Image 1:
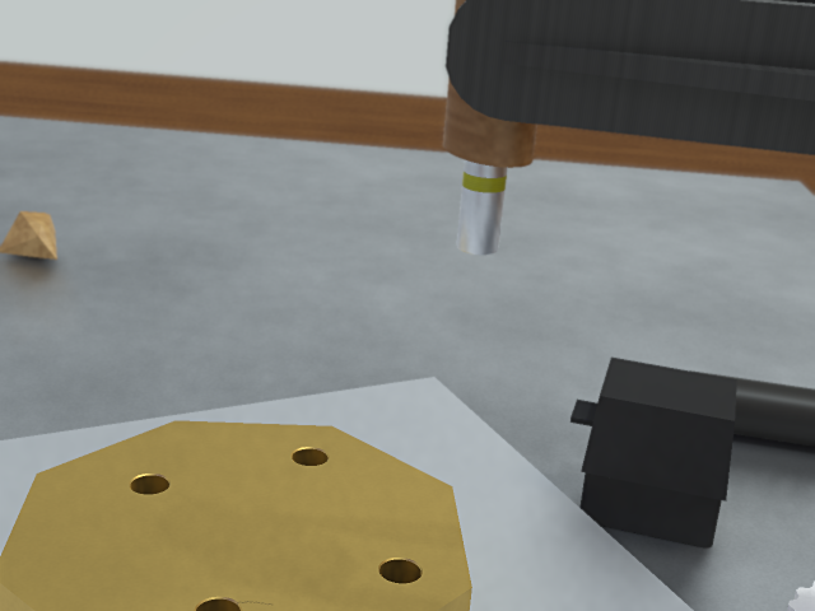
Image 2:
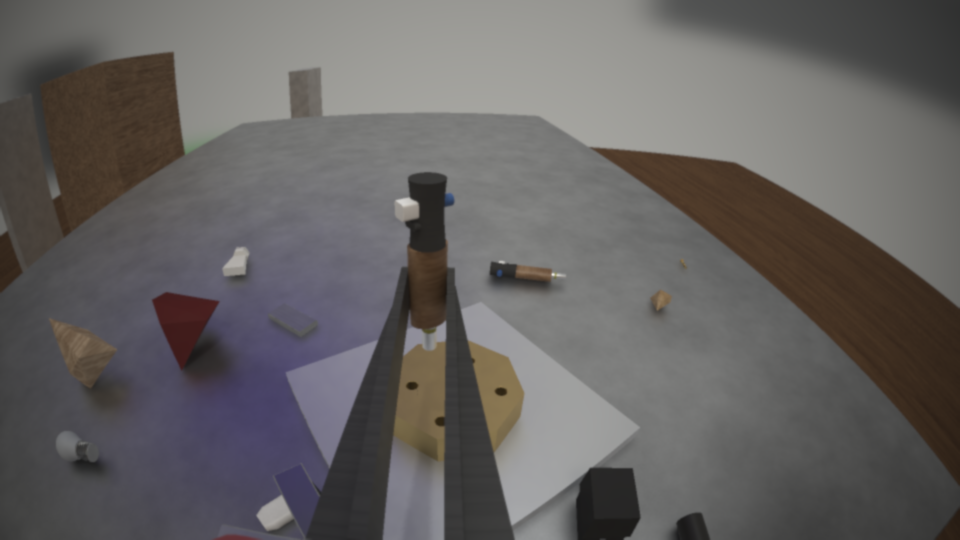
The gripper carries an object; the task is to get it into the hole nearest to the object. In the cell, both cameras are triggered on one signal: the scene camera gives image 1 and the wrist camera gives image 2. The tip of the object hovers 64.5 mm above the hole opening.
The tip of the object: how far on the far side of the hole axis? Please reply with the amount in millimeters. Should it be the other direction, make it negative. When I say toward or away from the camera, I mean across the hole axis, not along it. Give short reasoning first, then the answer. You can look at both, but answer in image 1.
Image 1: tip at (477,248), hole at (400,570)
Image 2: tip at (429,346), hole at (441,421)
Let g be the gap along the axis, d the offset away from image 1's camera, and s the offset to the right in image 1
s ≈ 7.8 mm
In image 1 it looks 50.0 mm out along the axis: 0.82 g + 0.57 d - 0.01 s = 50.0
In image 2 it looks -5.1 mm across the axis (right is positive): 1.0 d + 0.03 s = -5.1
Solving: g = 64.8 mm, d = -5.3 mm
So: -5.3
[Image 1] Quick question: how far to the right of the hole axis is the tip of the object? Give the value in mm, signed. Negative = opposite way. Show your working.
Tip at (477,248), hole at (400,570)
Gap along the axis ≈ 64.5 mm
Pushed straight in, it lands at (441,591)
Its miss has a component of 43.3 px right
Scale that way ≈ 5.59 px/mm
Offset = 43.3 / 5.59 = 7.7 mm
So: +7.7
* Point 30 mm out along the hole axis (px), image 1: (413,423)
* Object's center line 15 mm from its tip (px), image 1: (487,155)
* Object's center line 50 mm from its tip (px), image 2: (427,249)
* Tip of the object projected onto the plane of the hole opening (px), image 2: (432,431)
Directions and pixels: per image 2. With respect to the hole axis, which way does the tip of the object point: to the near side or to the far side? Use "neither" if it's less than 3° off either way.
neither
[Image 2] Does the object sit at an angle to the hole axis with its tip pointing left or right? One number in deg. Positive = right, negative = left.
0
